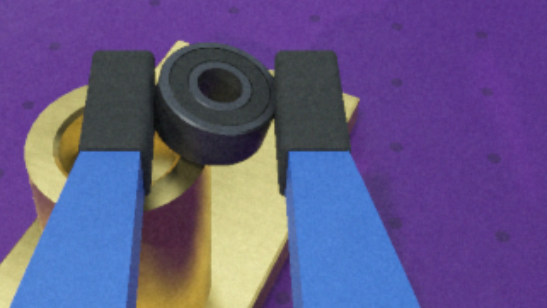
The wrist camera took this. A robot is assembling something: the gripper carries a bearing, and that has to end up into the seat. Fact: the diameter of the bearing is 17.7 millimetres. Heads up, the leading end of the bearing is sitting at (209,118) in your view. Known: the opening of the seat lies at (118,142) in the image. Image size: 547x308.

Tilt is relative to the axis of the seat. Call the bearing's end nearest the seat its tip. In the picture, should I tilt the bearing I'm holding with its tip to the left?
No
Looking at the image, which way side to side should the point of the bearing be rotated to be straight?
Right
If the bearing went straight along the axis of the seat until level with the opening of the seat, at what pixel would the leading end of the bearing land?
(209,132)
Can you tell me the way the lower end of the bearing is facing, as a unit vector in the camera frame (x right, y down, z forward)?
[-0.22, 0.66, 0.72]
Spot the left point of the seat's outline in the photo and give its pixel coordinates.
(57,146)
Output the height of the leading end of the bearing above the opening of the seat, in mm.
3 mm
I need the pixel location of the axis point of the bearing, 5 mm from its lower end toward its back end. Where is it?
(216,96)
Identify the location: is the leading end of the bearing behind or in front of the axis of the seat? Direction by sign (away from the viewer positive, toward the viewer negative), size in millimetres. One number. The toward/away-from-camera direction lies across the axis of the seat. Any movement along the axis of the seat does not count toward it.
1
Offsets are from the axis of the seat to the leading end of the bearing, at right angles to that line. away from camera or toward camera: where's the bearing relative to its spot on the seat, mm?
away from camera, 1 mm
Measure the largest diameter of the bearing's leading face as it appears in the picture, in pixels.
118 px
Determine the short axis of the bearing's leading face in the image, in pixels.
88 px
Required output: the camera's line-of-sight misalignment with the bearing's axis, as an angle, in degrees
41.8°
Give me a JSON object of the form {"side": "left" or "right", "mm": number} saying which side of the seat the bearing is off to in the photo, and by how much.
{"side": "right", "mm": 14}
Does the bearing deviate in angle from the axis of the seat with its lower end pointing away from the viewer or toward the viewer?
Away
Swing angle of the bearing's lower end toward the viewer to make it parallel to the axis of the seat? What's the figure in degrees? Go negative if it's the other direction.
4.9
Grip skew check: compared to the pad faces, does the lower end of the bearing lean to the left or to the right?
Left
